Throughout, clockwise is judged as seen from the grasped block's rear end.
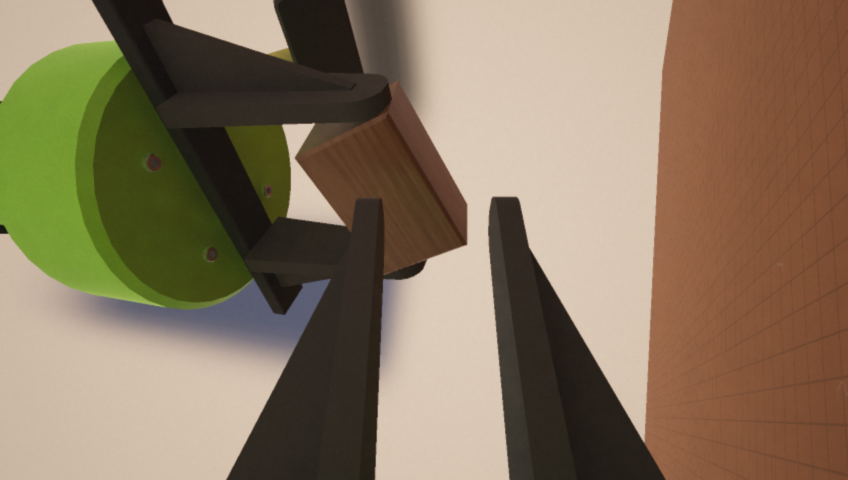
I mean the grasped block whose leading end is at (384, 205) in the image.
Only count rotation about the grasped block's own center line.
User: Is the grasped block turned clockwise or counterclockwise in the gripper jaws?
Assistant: Clockwise
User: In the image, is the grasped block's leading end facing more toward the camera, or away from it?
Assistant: Toward
